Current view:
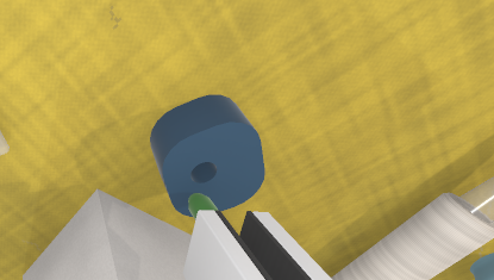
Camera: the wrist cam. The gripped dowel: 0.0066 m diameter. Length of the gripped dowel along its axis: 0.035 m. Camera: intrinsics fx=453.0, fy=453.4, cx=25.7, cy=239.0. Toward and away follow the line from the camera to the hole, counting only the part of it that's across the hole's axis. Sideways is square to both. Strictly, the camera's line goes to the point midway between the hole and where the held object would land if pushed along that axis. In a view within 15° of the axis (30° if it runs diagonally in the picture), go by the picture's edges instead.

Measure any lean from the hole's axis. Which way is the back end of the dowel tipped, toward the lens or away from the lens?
Toward the lens

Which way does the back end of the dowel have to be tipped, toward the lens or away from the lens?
Away from the lens

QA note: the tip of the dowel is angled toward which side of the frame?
Left

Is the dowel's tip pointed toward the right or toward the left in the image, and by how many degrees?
Toward the left, 5.0°

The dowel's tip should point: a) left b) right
b

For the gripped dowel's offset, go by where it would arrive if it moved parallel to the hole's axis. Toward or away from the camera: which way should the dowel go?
Toward the camera

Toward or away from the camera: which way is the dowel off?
Away from the camera

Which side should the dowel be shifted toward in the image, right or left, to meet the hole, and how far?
Right, 5 mm

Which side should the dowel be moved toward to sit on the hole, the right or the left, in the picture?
right

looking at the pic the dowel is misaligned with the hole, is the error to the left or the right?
to the left
